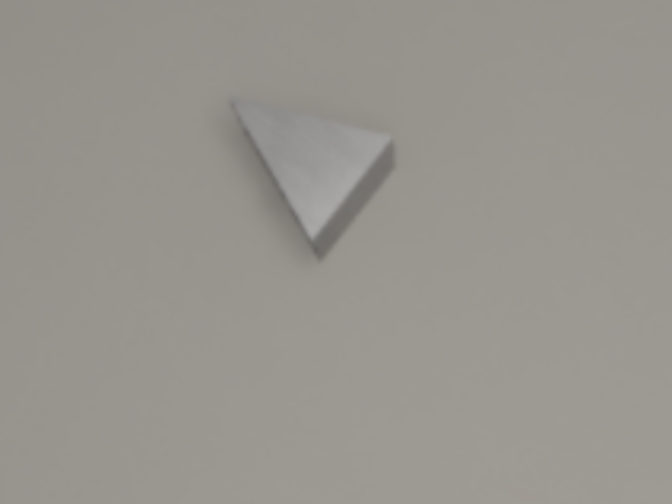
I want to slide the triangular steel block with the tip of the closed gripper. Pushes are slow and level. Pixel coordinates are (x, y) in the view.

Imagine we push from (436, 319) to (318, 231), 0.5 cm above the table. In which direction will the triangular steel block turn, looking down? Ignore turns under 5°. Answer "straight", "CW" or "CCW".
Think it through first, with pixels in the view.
In the view, it goes mostly left.
The center of mass is at (315, 171). Projected to the push's height, it's at (318, 181).
The push's line passes below the center of mass.
Pushing left, below the center of mass, turns it clockwise.
Answer: CW
